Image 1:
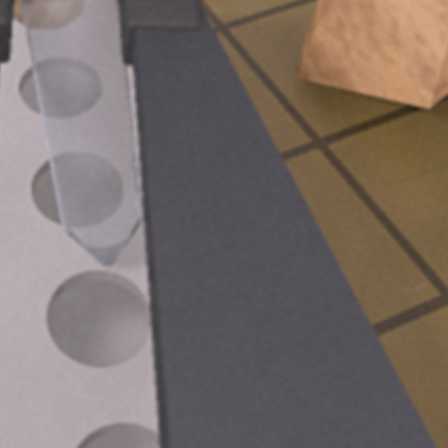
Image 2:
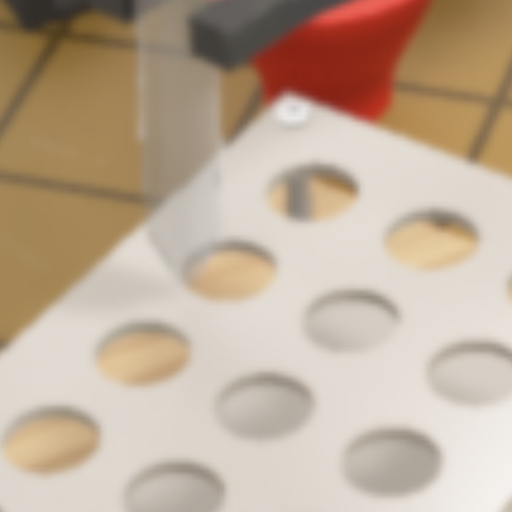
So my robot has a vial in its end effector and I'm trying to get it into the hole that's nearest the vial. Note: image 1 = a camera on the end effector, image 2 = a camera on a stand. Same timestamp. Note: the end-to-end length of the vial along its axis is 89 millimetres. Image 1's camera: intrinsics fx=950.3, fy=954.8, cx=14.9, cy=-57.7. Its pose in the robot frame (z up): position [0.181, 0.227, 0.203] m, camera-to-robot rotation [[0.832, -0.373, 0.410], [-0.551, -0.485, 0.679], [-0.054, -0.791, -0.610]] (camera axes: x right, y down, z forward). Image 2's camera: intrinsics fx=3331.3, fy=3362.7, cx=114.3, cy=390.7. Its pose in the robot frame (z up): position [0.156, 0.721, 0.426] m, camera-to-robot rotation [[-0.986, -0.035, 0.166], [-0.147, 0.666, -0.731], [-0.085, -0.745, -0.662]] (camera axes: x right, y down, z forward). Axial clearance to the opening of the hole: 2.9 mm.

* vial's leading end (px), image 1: [108, 258]
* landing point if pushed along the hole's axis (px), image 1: [107, 268]
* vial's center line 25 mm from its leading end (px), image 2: [182, 168]
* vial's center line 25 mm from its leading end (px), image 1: [92, 152]
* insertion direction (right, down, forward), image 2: [0.08, 0.74, 0.66]

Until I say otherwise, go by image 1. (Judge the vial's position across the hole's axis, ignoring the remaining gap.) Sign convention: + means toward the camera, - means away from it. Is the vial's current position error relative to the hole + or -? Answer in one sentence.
The error is -.

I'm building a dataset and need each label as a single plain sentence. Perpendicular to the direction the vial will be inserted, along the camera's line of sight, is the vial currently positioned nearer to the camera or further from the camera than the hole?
It is positioned further from the camera.

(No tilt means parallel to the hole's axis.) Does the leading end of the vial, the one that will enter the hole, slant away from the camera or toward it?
toward
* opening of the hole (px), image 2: [229, 270]
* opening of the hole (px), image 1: [98, 316]
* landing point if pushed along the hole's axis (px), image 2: [187, 292]
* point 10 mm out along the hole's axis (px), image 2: [225, 224]
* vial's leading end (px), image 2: [186, 278]

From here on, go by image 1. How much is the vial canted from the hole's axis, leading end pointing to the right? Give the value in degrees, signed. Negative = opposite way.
5
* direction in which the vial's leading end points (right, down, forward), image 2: [0.04, 0.69, 0.73]
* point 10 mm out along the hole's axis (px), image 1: [98, 279]

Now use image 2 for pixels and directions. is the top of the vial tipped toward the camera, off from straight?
yes

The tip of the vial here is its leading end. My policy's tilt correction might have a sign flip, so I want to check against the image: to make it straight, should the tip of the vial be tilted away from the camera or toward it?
The tip should be tilted toward the camera.
